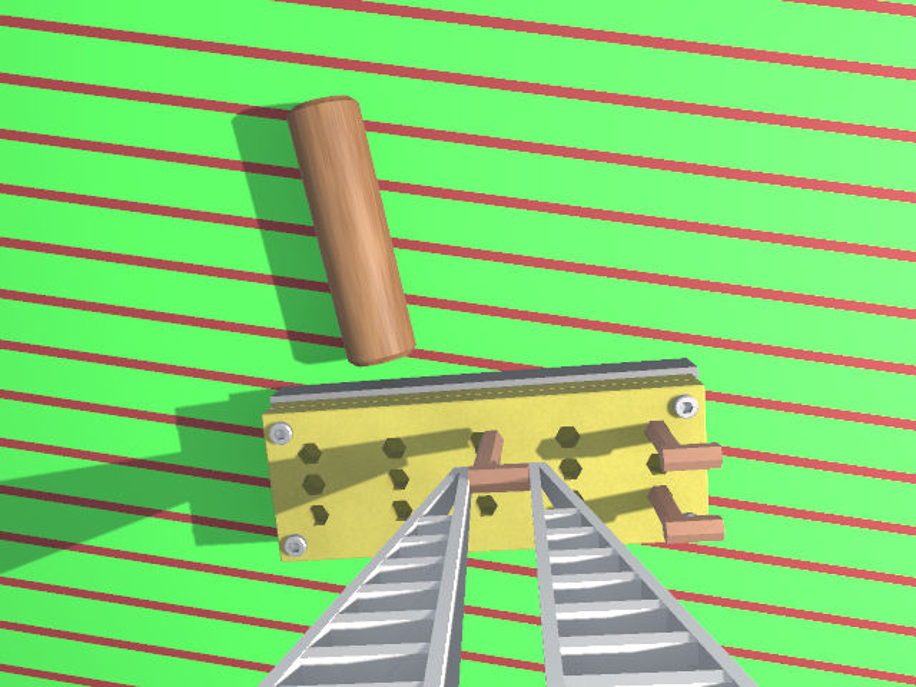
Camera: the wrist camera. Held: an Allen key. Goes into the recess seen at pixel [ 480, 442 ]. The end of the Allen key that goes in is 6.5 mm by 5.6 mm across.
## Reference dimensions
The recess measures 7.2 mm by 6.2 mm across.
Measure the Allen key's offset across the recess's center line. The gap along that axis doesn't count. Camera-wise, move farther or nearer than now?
Farther
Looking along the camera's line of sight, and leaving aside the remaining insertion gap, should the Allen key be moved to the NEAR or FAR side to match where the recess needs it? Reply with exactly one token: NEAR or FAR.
FAR
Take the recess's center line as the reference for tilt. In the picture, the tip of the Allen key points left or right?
right
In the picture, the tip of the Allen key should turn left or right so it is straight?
left
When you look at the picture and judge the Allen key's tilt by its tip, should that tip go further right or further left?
The tip should go further left.
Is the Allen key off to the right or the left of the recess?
It's off to the right.
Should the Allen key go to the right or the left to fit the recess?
It should go to the left.
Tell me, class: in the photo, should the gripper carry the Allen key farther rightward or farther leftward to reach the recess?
It should carry it farther leftward.
